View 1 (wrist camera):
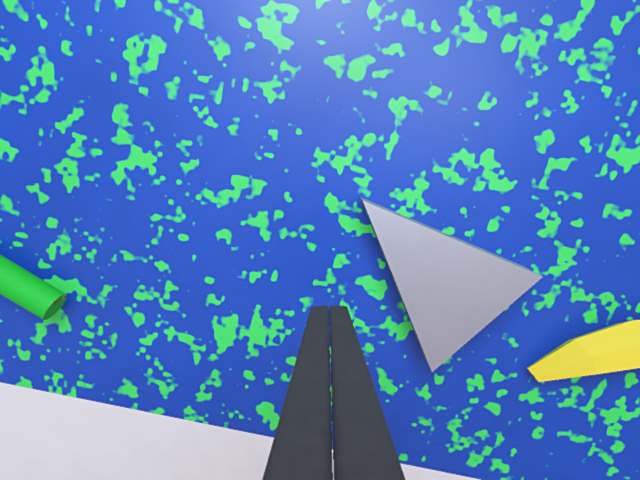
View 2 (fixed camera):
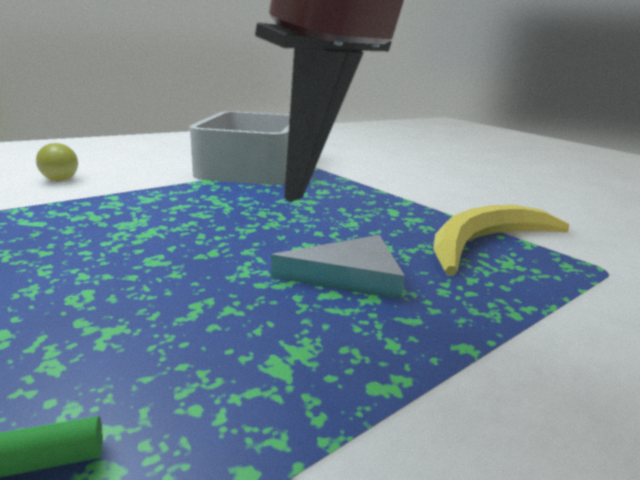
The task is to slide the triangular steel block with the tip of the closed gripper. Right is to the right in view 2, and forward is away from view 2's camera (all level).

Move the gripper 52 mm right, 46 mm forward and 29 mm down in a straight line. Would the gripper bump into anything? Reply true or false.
false
